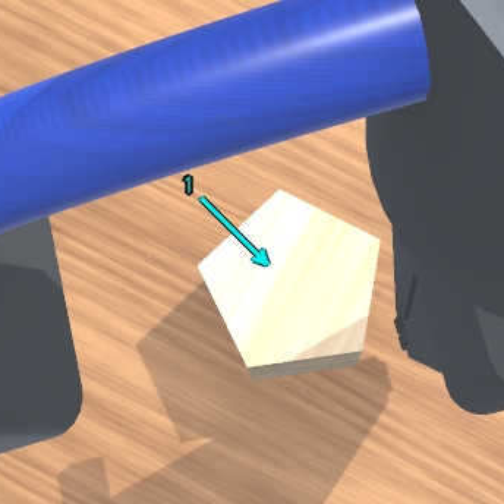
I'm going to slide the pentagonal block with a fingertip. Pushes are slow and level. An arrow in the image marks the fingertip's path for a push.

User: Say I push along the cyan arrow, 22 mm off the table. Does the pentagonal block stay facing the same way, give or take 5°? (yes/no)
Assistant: yes
